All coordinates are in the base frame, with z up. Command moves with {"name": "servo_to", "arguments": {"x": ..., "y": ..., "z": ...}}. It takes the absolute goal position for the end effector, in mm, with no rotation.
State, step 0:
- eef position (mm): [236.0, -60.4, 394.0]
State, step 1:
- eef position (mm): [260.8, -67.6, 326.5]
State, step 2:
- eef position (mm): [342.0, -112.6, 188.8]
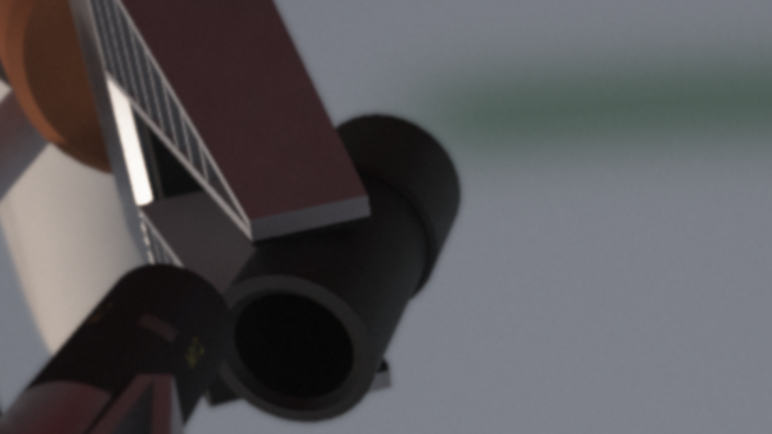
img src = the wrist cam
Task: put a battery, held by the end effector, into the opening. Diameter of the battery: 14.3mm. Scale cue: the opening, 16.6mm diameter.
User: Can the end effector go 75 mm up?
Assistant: {"name": "servo_to", "arguments": {"x": 342.0, "y": -112.6, "z": 263.8}}
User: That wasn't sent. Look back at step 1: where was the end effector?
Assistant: [260.8, -67.6, 326.5]
